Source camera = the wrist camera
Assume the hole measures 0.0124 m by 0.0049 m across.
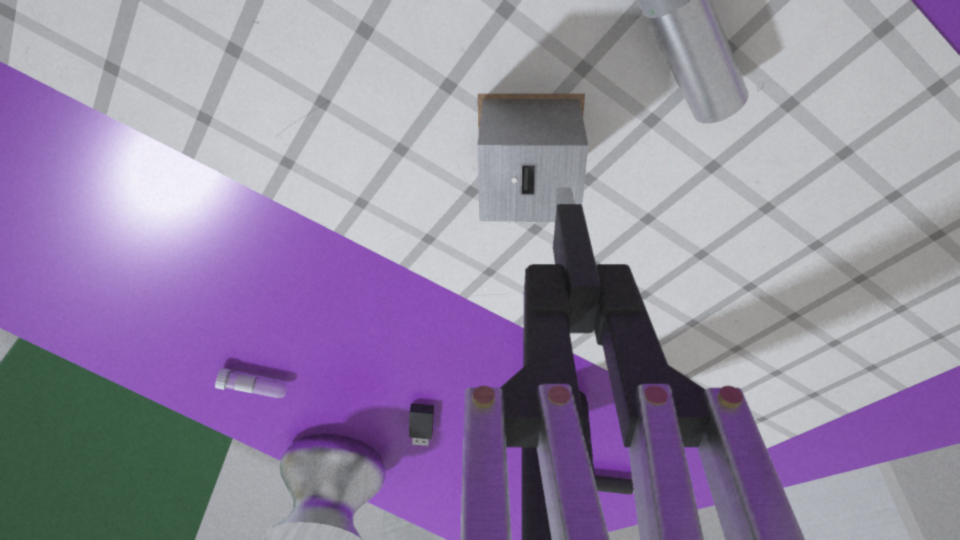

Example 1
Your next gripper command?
Tilt the held part's tail end 2.8° left, pivoting on its leading end. Shift the held part 10.9 mm left and 12.3 mm to the far side. Then slide it straight in.
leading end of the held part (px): (562, 203)
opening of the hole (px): (528, 180)
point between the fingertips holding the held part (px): (576, 282)
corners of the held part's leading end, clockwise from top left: (556, 187), (571, 187), (567, 219), (553, 219)
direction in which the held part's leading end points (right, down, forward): [0.00, -0.64, 0.77]
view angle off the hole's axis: 30.4°
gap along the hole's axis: 37.0 mm
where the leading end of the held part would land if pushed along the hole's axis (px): (556, 147)
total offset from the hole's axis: 16.5 mm
